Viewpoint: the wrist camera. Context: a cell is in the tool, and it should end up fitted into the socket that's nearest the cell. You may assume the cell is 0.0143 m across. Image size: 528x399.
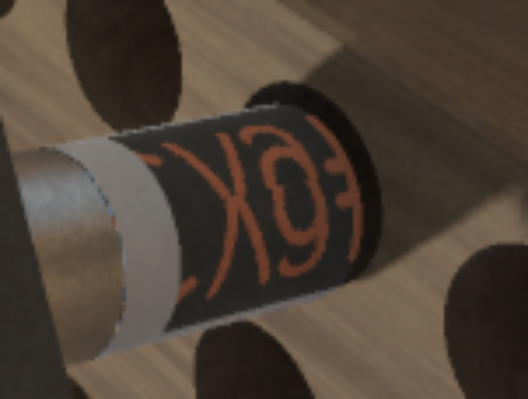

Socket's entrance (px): (304, 185)
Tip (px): (290, 202)
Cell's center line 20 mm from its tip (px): (67, 253)
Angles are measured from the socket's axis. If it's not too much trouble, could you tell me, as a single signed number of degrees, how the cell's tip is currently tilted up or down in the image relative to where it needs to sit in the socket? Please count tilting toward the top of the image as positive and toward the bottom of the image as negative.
-5°
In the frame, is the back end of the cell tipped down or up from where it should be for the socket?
up
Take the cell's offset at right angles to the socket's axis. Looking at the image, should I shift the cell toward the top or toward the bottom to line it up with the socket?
Shift it toward the top of the image.
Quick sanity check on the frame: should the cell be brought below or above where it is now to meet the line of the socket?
Above
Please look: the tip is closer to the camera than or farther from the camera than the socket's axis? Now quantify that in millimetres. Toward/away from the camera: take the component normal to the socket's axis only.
0 mm
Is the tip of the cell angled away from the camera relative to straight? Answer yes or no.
yes
